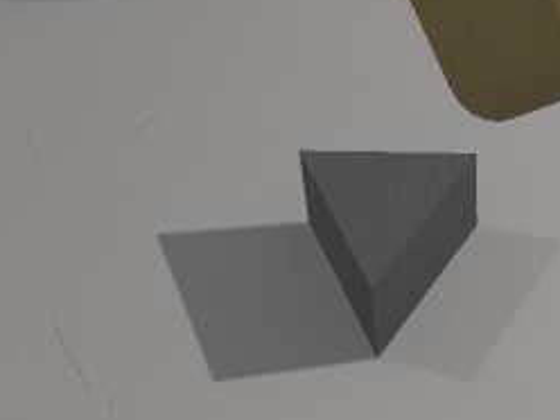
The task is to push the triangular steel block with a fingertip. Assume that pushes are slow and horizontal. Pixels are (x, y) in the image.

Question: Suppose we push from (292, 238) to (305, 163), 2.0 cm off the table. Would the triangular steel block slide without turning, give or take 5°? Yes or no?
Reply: No
